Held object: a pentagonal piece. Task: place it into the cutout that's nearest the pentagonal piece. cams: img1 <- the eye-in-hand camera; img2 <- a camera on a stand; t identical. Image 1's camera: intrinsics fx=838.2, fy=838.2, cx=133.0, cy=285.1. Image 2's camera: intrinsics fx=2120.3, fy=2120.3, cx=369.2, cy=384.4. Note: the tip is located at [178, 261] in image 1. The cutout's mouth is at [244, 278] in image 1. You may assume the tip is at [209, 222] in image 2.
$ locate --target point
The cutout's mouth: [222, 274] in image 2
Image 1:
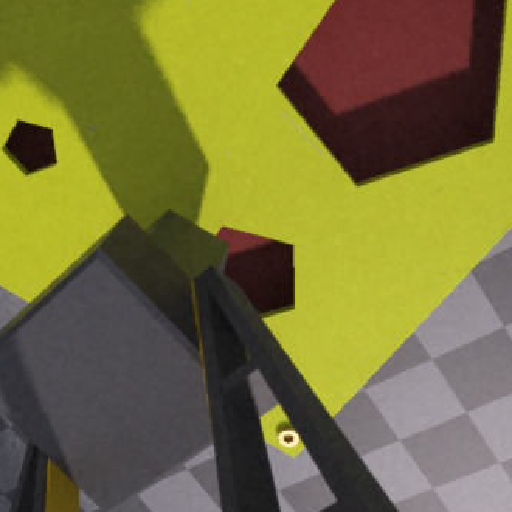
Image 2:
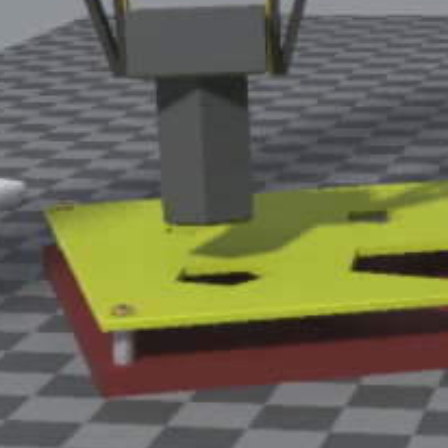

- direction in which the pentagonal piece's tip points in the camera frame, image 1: [0.26, -0.40, 0.88]
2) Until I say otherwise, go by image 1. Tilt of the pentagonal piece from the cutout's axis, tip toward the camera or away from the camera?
away
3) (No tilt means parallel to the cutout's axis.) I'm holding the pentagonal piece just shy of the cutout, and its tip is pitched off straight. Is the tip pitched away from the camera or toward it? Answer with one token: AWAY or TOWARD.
AWAY
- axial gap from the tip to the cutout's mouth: 10 mm
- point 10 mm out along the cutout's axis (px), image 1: [241, 299]
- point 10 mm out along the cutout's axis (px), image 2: [221, 235]
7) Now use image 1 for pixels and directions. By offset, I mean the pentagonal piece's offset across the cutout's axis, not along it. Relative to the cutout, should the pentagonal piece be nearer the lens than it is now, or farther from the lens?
Farther
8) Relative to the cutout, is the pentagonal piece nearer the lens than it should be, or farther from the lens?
Nearer
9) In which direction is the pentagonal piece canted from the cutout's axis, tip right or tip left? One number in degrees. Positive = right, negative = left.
+6
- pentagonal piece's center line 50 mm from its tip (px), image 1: [111, 377]
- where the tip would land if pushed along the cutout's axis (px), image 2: [211, 260]
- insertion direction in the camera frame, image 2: [0.02, 0.96, 0.28]
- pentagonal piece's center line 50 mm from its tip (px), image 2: [199, 28]
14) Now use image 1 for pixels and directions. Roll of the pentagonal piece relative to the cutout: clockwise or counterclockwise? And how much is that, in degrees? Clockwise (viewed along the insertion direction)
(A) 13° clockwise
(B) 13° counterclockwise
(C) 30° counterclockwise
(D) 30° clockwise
A
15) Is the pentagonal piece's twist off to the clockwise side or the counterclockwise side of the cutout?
clockwise
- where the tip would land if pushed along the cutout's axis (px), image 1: [184, 241]
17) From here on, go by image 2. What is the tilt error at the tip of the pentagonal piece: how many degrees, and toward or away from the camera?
7° toward the camera
